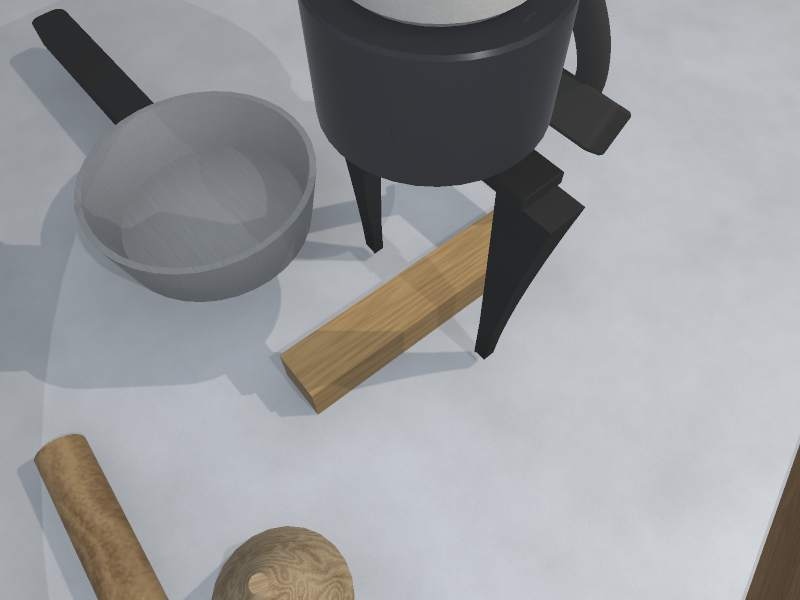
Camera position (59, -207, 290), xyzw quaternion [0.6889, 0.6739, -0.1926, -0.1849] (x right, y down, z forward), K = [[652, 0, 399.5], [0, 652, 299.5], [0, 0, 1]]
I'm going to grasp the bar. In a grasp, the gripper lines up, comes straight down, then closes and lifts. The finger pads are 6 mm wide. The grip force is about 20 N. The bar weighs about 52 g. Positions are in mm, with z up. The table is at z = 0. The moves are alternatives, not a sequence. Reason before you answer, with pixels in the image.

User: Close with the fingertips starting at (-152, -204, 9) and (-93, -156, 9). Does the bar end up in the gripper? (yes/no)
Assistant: Open fingertips: (407, 232) and (507, 327)
Their height above the table: 9 mm
Way in: clear.
The fingers overlap it by 13 mm from their tips.
Width at the pads: 26 mm
Once gripped, the pads press on it head-on.
Weight: about 52 g
Center of mass: (425, 296), 20 mm horizontally from the middle of where it's gripped
The pads can hold that.
Answer: yes

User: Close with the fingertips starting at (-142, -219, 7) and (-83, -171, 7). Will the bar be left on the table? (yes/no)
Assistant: Open fingertips: (378, 251) and (478, 348)
Their height above the table: 7 mm
Way in: clear.
The fingers overlap it by 15 mm from their tips.
Width at the pads: 25 mm
Once gripped, the pads press on it head-on.
Weight: about 52 g
Center of mass: (425, 296), 2 mm horizontally from the middle of where it's gripped
The pads can hold that.
Answer: no
